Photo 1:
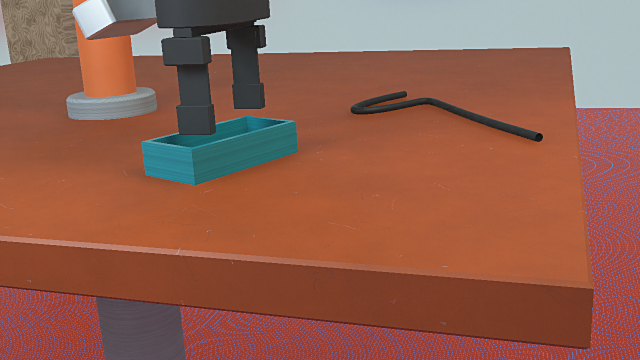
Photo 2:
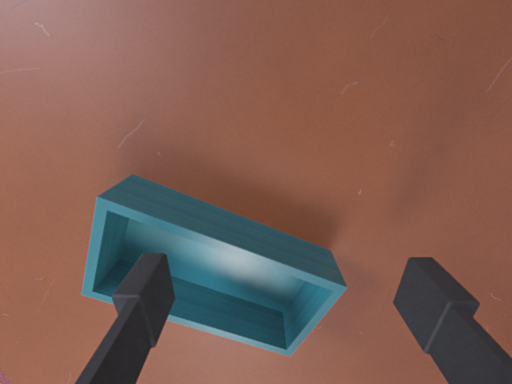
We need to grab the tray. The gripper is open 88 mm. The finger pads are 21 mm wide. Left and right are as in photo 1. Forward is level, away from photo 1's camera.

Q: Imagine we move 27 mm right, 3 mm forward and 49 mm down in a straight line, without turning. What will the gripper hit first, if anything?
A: The tray
